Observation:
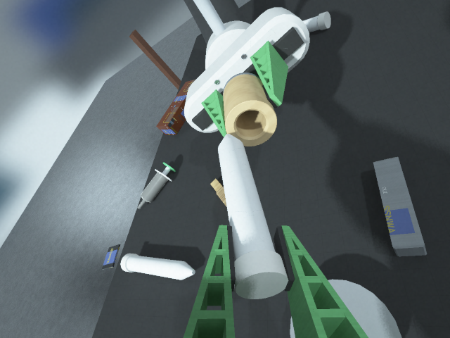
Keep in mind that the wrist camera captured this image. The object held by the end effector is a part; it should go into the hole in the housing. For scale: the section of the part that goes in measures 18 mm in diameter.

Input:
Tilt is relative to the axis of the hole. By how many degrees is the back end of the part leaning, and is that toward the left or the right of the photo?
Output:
4°, toward the right.
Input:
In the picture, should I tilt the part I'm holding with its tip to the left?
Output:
No
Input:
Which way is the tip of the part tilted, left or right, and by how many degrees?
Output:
Left, 4 degrees
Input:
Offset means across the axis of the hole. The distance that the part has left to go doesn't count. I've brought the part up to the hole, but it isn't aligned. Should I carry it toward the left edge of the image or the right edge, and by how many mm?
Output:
The right edge, 18 mm
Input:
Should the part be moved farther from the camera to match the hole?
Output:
No
